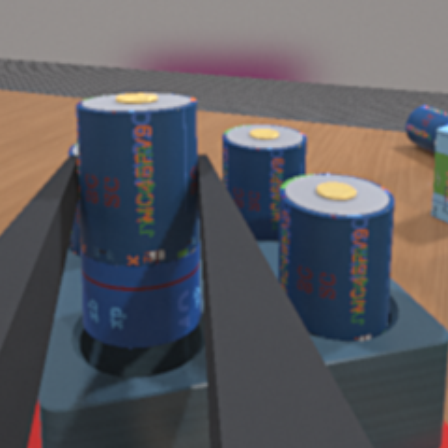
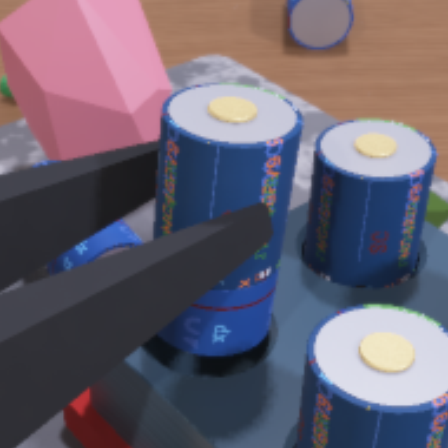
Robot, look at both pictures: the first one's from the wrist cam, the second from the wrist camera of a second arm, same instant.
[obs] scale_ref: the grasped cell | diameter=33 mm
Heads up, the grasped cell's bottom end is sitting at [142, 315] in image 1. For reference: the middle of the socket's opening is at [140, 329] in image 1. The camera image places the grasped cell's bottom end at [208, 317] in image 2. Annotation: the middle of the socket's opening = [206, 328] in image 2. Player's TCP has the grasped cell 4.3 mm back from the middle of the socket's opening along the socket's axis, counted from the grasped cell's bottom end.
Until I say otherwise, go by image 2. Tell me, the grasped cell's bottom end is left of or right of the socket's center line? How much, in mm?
0.4 mm right
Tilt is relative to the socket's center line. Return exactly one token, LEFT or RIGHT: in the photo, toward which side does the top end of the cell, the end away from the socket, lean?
RIGHT
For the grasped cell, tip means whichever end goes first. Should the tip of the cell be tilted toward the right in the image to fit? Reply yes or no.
yes
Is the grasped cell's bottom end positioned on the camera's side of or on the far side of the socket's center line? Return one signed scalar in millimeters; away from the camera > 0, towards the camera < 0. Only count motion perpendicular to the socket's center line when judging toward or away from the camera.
-0.3
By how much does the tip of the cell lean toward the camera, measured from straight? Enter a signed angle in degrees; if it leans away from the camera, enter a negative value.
2.9°
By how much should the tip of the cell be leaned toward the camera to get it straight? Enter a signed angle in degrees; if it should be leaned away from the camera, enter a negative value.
-2.9°
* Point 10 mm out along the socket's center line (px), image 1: [140, 297]
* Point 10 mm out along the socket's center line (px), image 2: [207, 300]
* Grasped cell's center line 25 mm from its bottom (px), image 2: [217, 240]
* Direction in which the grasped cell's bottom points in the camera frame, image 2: [-0.03, 0.80, 0.60]
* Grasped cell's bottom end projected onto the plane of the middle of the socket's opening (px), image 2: [208, 328]
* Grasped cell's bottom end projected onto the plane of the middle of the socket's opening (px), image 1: [142, 329]
